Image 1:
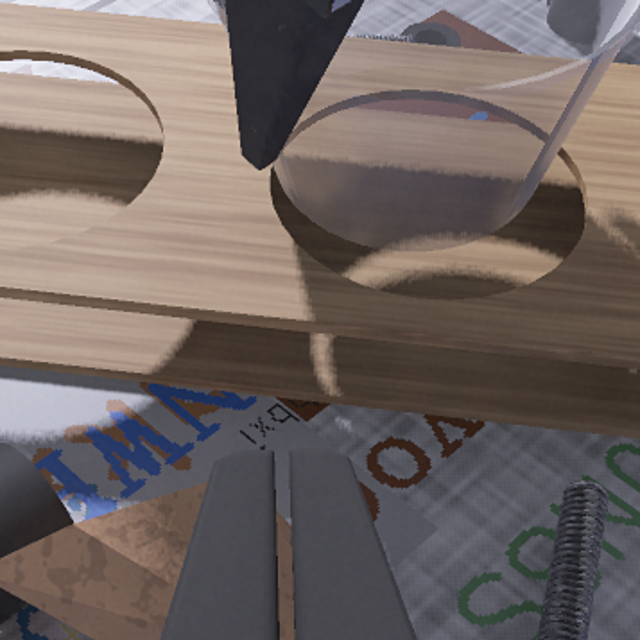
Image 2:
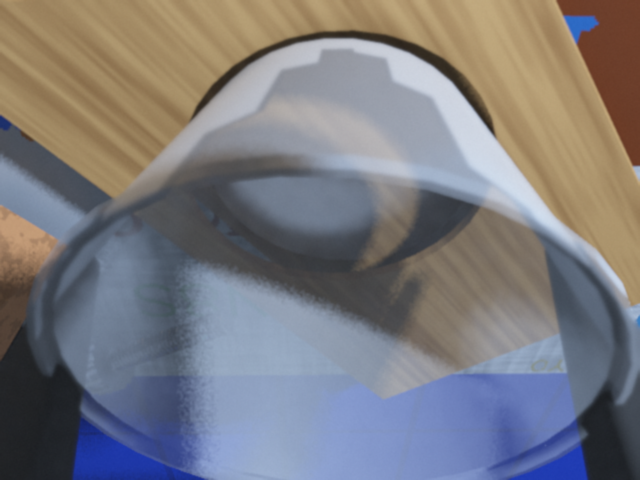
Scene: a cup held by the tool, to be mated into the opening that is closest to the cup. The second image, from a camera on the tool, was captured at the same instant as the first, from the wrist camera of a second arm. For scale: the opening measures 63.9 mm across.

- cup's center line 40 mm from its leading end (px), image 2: x=329, y=342
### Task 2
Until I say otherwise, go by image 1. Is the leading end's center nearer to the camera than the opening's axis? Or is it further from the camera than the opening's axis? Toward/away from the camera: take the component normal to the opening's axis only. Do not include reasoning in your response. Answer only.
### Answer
further
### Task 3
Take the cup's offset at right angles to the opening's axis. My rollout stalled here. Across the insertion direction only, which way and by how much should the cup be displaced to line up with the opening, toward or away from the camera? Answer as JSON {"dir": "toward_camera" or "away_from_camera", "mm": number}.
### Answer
{"dir": "toward_camera", "mm": 4}
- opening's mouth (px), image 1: x=428, y=186
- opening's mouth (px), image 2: x=339, y=178
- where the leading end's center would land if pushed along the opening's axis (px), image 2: x=339, y=153
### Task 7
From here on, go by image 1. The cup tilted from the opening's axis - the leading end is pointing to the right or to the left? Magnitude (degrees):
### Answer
right, 2°
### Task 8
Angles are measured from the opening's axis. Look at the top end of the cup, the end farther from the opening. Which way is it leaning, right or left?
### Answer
Left
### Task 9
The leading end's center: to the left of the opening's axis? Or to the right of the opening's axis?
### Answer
left
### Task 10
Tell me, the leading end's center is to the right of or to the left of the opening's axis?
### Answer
left
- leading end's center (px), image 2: x=340, y=167
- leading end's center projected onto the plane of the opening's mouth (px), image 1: x=403, y=171
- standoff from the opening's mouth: 4 mm
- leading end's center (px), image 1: x=406, y=154
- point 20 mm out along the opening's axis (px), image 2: x=343, y=248
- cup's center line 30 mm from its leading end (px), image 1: x=418, y=27
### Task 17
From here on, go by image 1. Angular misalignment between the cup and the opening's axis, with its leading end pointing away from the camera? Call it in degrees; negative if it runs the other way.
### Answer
4
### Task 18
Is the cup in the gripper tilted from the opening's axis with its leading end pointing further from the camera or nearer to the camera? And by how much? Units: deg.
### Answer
further, 4°
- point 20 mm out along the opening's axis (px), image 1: x=441, y=103
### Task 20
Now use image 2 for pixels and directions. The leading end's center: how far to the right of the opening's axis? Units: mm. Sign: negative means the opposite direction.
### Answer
0
